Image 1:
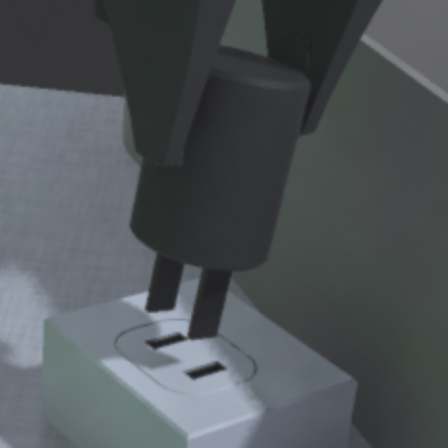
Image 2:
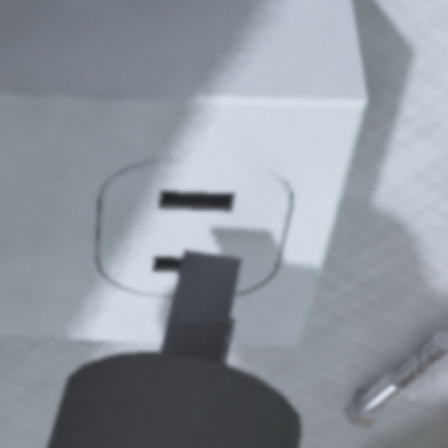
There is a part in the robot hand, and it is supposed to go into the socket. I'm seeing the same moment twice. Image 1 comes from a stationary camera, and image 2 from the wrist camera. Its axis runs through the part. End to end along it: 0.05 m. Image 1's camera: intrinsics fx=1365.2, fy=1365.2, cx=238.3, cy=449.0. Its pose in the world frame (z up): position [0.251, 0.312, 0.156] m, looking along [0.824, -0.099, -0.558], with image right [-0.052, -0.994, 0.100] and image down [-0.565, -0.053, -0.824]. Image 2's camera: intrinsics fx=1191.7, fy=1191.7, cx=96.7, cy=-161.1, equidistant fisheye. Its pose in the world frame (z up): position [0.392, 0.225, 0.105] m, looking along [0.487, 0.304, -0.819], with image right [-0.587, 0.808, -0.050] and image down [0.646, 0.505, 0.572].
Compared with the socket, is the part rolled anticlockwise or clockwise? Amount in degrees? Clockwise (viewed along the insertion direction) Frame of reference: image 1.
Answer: Anticlockwise, 3°
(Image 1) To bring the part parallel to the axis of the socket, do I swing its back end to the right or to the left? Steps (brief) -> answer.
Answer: Tip at (180, 324)
50 mm back along its center line: (238, 61)
If it were straight, that would be at (202, 65)
The difference has a component of 36.3 px to the right
At about 5.84 px/mm, that's 36.3 / 5.84 = 6.2 mm
Its back end leans asin(6.2 / 50) = 7° that way, so its tip points to the left
Answer: Left
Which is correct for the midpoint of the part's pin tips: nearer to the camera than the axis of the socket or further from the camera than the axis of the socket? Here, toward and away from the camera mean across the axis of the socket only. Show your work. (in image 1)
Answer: Image 1: tip at (180, 324), socket at (185, 355)
Image 2: tip at (210, 286), socket at (192, 234)
Let g be the gap along the axis, d the offset away from image 1's camera, and s the offset to the right in image 1
s ≈ -1.6 mm
In image 1 it looks 5.6 mm out along the axis: 0.86 g + 0.5 d = 5.6
In image 2 it looks 2.1 mm across the axis (right is positive): -0.68 d - 0.73 s = 2.1
Solving: g = 7.3 mm, d = -1.4 mm
Answer: Nearer
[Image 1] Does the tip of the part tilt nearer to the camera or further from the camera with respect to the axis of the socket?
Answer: Nearer
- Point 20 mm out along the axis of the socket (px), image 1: (194, 261)
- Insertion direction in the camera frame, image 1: [-0.10, 0.82, 0.56]
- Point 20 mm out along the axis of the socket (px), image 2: (192, 384)
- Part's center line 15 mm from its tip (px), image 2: (185, 402)
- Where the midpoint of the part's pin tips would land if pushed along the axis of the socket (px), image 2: (210, 234)
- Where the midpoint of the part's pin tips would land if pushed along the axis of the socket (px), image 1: (177, 357)
